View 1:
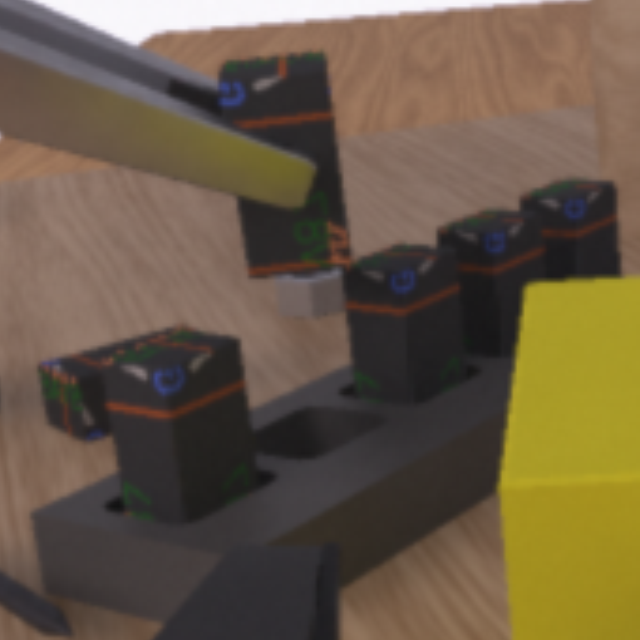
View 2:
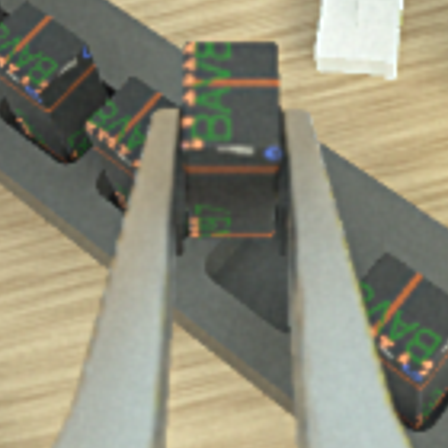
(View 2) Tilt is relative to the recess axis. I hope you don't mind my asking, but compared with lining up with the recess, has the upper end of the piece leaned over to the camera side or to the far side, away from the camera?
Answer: Camera side
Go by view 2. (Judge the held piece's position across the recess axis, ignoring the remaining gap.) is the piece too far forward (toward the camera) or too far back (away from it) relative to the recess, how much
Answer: too far back, 2.6 mm
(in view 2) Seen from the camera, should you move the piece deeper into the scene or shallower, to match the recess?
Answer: Shallower
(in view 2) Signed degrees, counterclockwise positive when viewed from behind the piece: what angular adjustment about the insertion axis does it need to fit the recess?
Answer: +49.8
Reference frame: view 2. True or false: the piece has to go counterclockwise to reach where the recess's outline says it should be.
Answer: True.
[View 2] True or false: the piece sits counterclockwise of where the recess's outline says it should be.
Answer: False.
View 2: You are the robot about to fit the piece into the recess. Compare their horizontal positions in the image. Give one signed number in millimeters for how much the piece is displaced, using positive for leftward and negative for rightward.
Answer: +4.4 mm
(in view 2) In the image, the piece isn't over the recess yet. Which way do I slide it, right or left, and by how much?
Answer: Right, 4.4 mm
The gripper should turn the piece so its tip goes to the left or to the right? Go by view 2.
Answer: So the tip goes to the right.
